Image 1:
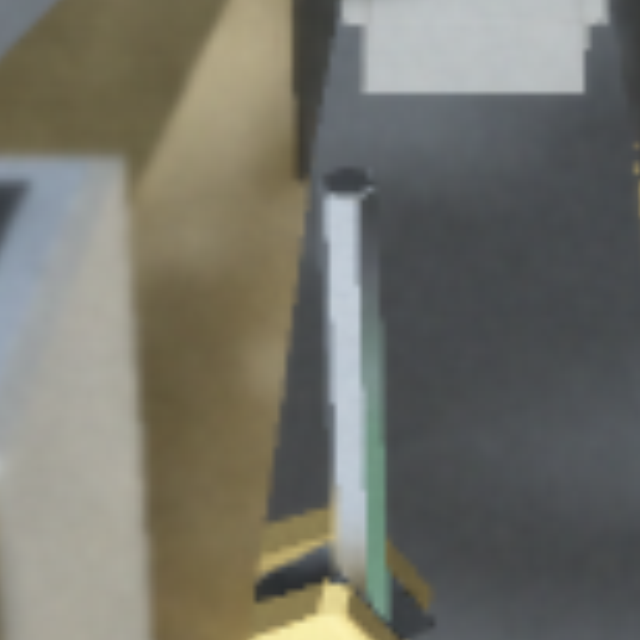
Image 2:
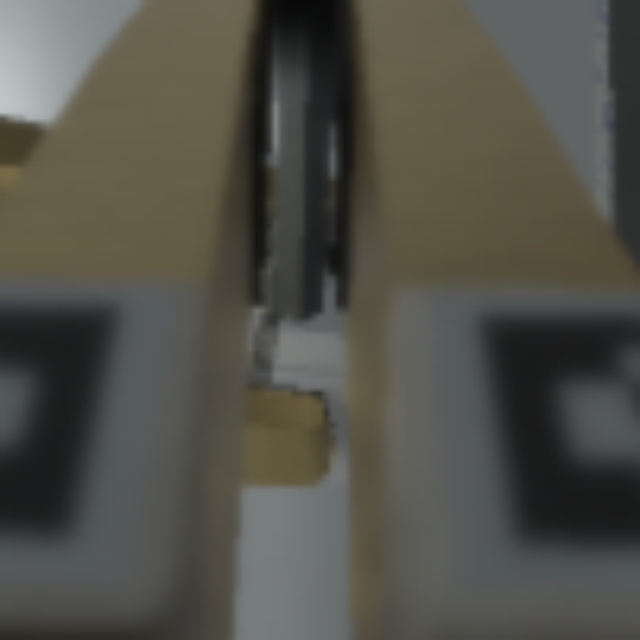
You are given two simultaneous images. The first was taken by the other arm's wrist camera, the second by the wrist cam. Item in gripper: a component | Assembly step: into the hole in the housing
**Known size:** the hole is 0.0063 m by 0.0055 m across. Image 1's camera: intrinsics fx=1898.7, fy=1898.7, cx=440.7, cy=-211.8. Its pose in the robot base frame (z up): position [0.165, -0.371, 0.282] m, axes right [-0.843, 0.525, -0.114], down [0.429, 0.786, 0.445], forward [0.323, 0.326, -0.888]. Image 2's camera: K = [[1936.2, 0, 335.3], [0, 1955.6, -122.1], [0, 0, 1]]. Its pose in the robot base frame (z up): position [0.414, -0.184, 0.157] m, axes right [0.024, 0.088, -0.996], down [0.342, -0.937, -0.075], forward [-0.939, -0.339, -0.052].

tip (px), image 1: [347, 181]
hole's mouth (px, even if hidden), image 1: [474, 45]
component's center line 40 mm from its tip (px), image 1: [358, 525]
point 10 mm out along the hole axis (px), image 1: [474, 142]
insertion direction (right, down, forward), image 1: [-0.01, -0.93, -0.36]
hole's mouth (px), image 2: [352, 260]
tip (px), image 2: [299, 301]
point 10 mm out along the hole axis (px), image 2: [352, 215]
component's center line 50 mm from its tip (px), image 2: [305, 19]
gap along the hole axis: 11.5 mm
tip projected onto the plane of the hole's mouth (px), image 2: [301, 352]
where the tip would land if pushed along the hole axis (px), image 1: [343, 68]
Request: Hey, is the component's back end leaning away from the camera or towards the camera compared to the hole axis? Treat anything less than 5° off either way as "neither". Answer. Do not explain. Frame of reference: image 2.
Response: neither
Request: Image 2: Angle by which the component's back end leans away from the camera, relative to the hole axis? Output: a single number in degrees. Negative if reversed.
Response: 0
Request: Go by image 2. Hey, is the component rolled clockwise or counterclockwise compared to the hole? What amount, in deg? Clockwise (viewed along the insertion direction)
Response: Hard to tell from this view: somewhere between 11° clockwise and 19° counterclockwise. I'd look again from closer, or from another side.
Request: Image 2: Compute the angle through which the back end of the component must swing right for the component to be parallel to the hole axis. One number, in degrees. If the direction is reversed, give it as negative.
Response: -2
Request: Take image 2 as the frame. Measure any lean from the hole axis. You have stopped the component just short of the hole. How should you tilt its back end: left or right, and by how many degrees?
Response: Left, 2°
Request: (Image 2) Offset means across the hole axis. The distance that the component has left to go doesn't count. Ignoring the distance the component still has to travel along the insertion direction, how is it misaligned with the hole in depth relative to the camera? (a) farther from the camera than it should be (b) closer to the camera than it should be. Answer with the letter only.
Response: b
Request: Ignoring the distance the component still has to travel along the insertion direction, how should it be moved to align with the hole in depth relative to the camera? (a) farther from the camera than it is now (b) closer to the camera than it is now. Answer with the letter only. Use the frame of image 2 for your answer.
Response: a
